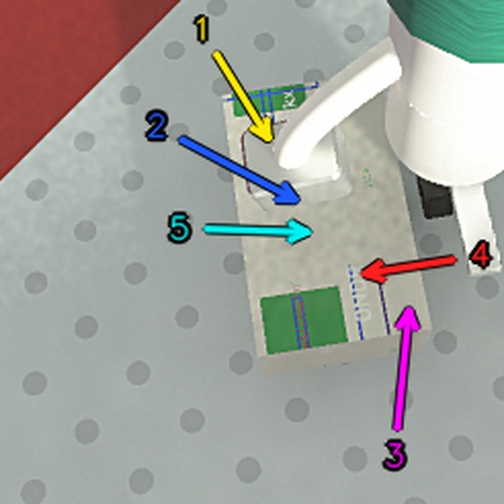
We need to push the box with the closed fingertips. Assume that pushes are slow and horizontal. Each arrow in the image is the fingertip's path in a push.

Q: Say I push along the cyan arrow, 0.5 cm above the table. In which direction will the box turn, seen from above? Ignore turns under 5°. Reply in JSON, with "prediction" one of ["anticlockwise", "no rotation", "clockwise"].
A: {"prediction": "no rotation"}

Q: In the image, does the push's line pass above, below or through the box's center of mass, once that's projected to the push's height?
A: Through it

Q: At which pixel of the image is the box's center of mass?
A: (322, 221)

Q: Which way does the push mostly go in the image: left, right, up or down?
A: right

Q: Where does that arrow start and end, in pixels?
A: From (206, 228) to (307, 232)
